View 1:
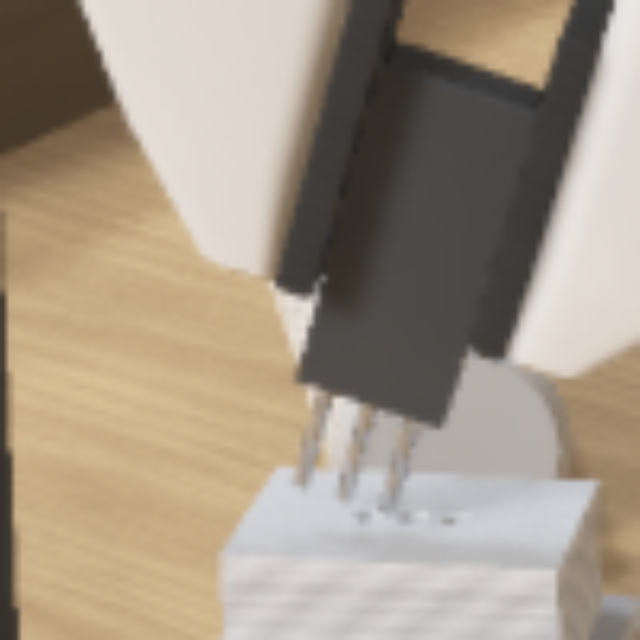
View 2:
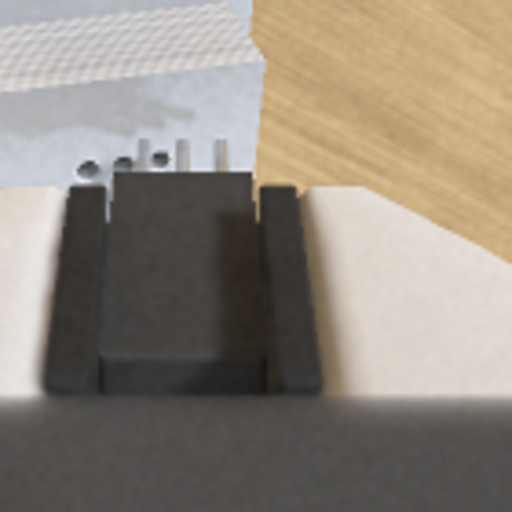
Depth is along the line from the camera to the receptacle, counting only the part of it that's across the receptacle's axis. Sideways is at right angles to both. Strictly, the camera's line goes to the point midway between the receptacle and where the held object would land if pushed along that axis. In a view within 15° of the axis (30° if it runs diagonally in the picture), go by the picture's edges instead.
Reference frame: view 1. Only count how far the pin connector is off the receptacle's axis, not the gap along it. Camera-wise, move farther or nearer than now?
Farther

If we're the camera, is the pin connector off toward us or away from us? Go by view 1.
toward us

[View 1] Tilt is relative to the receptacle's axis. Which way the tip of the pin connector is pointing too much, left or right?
It points too much to the left.

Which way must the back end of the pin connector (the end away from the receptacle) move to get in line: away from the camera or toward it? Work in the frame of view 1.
Away from the camera

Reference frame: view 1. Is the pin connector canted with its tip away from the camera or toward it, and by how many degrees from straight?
Tip away from the camera, 11.9°

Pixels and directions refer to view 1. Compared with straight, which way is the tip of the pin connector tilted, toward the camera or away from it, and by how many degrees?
Away from the camera, 11.9°

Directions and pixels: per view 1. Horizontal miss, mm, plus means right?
-3.9 mm
